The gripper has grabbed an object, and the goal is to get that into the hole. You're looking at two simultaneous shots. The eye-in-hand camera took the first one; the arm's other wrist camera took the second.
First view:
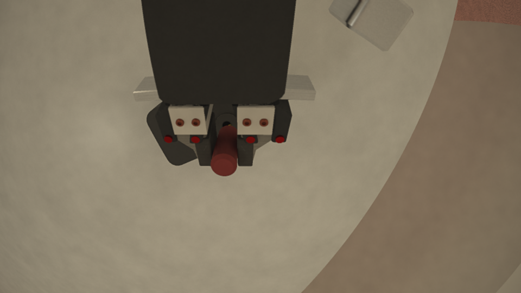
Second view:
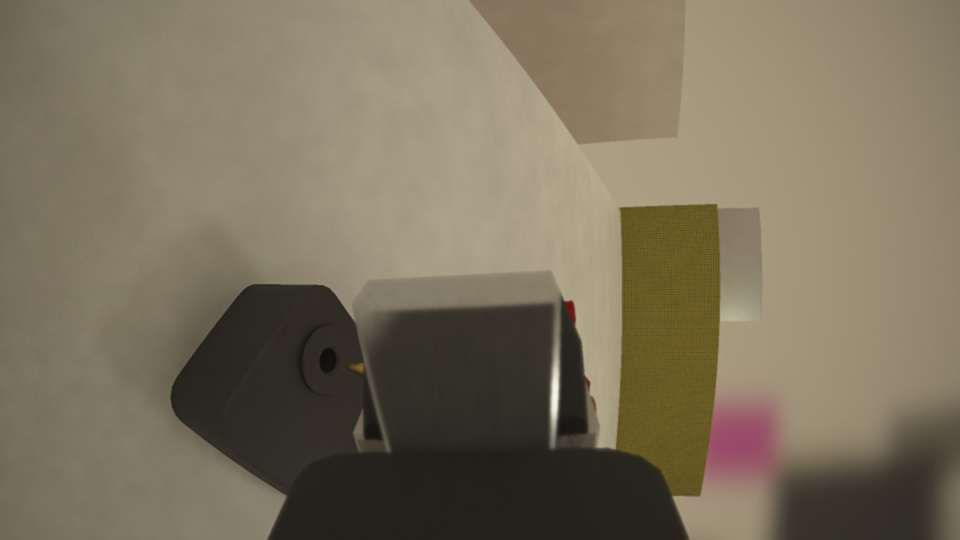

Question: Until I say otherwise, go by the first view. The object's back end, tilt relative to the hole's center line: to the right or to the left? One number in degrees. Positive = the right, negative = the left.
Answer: -6
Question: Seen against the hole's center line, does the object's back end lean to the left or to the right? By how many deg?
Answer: 6 deg left
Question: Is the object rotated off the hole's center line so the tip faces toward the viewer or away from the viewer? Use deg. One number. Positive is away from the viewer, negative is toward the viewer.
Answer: -4
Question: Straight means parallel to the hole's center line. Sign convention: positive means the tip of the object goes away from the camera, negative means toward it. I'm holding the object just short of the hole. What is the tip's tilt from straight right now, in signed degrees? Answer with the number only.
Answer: -4
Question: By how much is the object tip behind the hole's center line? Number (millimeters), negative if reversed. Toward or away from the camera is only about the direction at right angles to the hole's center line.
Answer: -4.7
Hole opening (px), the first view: (226, 125)
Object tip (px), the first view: (230, 124)
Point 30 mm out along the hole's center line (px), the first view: (227, 138)
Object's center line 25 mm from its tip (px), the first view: (228, 137)
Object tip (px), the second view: (346, 366)
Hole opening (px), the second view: (330, 360)
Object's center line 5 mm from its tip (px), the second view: (361, 369)
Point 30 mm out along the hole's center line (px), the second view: (414, 373)
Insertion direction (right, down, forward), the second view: [-0.91, 0.01, 0.42]
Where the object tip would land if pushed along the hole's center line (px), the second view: (316, 361)
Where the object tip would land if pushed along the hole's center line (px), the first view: (230, 120)
